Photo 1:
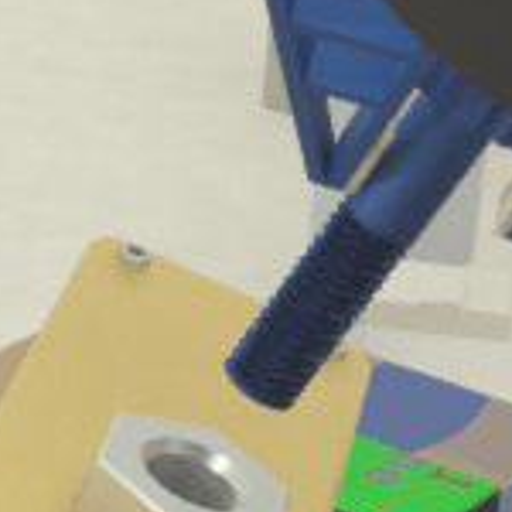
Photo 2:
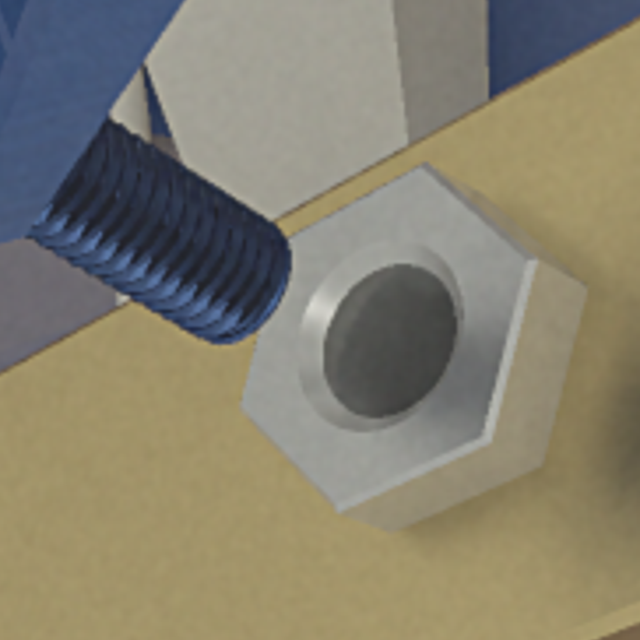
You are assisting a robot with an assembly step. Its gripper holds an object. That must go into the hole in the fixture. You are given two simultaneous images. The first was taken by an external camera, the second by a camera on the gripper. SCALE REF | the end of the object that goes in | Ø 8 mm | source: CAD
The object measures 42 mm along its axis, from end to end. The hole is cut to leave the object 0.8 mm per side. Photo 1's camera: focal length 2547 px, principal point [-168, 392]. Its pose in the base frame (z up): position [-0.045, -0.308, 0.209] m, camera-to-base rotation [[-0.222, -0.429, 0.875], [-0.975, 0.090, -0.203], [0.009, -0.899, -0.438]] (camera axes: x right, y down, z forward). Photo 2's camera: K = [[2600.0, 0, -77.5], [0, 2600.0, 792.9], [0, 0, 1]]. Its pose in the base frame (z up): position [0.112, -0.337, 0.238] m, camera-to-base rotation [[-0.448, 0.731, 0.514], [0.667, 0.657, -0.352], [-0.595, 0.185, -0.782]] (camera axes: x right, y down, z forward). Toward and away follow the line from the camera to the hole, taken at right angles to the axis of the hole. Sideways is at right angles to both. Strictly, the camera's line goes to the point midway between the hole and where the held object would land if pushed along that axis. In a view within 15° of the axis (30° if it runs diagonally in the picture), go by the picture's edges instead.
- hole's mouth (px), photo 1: [196, 474]
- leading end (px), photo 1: [257, 385]
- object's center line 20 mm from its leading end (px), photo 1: [376, 224]
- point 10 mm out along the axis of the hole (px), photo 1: [238, 391]
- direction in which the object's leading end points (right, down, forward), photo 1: [-0.47, 0.74, 0.48]
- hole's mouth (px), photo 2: [377, 336]
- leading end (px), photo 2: [242, 284]
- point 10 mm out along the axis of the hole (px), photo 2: [282, 290]
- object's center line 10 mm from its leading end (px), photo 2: [128, 214]
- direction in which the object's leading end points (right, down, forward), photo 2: [0.72, 0.27, 0.64]
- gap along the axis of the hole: 10.3 mm
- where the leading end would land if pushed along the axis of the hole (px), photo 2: [341, 330]
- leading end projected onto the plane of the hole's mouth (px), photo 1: [214, 469]
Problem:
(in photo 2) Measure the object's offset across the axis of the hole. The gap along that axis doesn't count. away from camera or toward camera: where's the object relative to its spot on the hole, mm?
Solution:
away from camera, 2.7 mm
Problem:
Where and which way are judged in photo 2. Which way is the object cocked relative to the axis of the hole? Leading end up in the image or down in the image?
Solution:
down
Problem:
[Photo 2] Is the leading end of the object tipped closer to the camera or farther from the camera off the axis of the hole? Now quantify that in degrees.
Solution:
7.7° closer
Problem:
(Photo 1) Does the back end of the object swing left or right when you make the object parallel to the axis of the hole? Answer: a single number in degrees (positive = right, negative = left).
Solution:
-8.8
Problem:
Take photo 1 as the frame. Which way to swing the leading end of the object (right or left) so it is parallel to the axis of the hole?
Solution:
right
